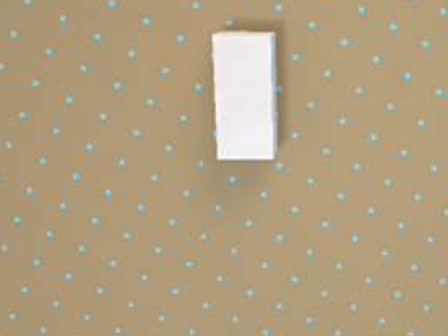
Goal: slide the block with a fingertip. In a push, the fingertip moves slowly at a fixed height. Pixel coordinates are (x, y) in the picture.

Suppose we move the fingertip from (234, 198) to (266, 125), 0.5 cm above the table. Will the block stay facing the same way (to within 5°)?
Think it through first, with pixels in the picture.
In the picture, it goes mostly up.
The center of mass is at (246, 95).
The push's line passes right of the center of mass.
Pushing up, right of the center of mass, turns it counterclockwise.
Answer: No
